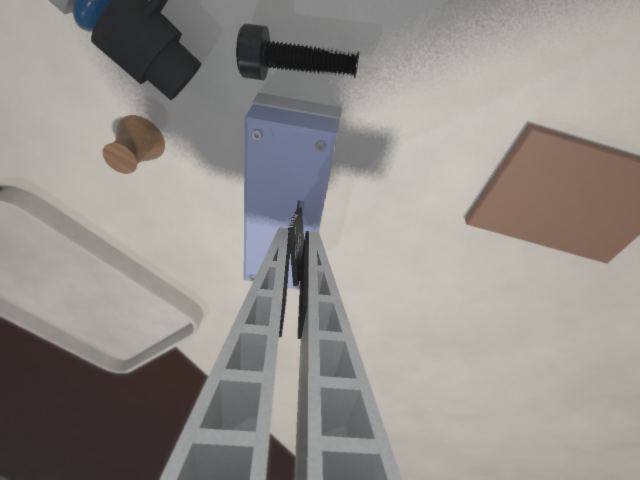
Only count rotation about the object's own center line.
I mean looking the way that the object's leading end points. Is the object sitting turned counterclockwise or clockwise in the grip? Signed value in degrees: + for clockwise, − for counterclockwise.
-11

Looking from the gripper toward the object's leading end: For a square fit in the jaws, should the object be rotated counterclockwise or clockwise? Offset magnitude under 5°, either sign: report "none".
Clockwise

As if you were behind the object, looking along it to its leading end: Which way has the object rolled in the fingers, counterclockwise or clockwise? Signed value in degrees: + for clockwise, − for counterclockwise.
-11

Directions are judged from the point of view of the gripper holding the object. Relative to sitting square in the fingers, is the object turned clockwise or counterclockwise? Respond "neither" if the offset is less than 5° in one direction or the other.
Counterclockwise
